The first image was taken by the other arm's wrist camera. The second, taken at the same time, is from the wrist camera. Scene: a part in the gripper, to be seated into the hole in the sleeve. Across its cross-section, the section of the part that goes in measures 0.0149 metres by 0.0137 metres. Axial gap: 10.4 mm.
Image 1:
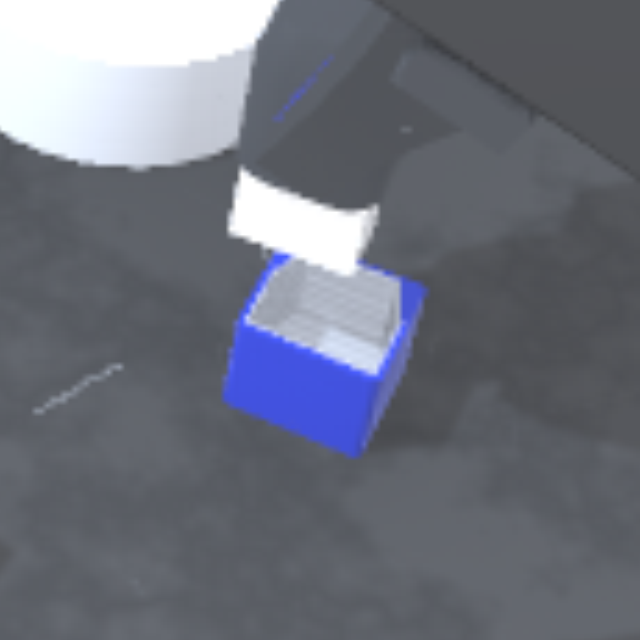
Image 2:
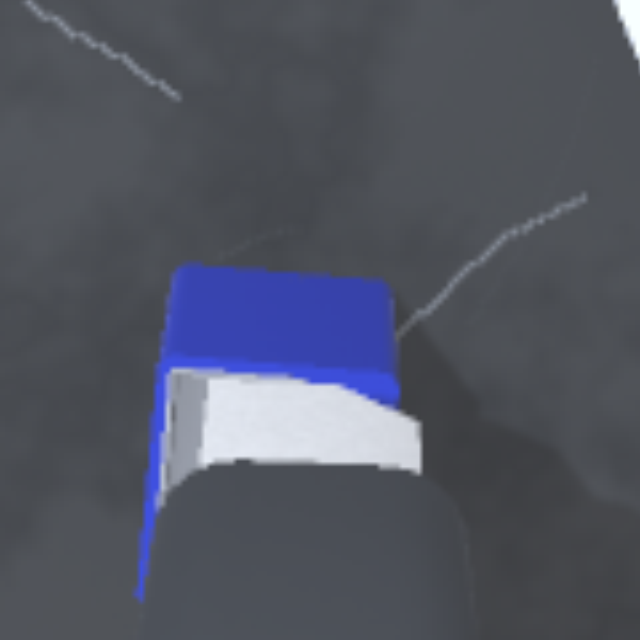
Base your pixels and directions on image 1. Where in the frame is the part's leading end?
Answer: (308, 216)

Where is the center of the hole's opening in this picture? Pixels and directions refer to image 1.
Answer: (332, 305)

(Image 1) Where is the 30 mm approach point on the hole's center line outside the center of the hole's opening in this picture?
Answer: (373, 132)

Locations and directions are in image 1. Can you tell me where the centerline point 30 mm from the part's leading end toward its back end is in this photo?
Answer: (348, 35)

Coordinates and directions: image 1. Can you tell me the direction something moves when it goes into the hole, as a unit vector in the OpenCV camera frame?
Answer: [-0.02, 0.73, 0.68]

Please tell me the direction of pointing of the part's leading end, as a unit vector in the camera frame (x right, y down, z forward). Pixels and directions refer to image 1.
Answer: [-0.02, 0.73, 0.68]

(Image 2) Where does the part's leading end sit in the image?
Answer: (308, 494)

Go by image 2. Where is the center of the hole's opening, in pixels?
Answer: (268, 492)

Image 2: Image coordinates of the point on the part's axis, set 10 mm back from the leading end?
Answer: (307, 582)

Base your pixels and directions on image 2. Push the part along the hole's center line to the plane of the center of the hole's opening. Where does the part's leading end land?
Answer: (310, 415)

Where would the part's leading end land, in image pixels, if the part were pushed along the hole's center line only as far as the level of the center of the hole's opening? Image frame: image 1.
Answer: (296, 274)

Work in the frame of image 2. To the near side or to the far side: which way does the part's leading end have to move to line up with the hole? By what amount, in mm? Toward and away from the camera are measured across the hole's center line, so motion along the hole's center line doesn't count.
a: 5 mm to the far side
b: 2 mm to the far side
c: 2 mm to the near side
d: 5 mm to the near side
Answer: a

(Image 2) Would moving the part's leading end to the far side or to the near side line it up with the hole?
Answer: Far side

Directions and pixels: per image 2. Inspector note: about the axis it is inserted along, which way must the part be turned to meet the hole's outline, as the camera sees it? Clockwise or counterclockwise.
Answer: clockwise

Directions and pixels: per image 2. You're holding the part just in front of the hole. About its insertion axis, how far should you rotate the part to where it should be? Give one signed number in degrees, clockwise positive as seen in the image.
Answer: +2°

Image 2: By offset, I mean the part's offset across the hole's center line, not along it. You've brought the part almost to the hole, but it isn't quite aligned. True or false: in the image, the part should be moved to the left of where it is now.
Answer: True

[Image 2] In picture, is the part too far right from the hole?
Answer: Yes

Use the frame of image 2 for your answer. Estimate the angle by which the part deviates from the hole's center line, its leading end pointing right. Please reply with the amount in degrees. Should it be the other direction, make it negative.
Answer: 0
